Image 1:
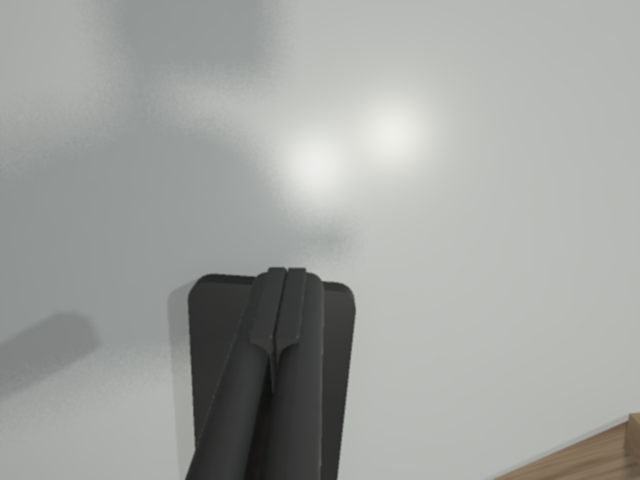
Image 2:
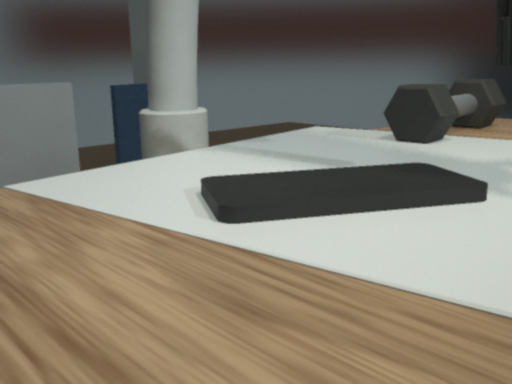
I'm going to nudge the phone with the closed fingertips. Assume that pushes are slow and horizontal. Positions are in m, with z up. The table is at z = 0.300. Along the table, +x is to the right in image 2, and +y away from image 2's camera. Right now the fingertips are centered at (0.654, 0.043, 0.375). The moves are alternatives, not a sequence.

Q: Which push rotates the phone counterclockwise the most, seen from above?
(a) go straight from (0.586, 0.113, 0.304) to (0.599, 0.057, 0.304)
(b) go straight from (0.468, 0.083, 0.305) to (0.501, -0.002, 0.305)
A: (b)

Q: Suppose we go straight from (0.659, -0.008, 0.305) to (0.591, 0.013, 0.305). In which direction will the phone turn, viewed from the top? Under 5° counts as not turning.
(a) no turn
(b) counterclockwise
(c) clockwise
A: b

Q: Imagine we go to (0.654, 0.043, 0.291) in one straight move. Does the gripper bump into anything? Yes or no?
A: Yes

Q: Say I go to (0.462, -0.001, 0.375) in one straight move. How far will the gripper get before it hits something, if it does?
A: All the way

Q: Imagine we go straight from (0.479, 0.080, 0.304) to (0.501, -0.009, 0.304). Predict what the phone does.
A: It slides, and turns counterclockwise by about 40° (seen from above).

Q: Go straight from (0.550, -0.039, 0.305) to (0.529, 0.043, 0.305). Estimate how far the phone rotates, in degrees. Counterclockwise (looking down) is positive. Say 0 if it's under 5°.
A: -24

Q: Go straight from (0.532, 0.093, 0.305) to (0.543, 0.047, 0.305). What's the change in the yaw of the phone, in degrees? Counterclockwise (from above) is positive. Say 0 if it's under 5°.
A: 0

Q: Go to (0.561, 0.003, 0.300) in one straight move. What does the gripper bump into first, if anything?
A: The phone

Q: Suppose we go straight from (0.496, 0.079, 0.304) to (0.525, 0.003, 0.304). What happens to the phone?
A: It slides, and turns counterclockwise by about 35° (seen from above).

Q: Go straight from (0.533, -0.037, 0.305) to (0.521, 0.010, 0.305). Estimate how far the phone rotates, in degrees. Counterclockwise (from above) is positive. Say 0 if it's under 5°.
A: -18

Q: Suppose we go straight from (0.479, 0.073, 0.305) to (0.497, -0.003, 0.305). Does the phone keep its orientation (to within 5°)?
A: No

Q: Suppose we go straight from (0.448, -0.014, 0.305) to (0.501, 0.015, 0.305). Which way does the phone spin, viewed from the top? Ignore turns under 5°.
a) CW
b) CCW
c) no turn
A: c
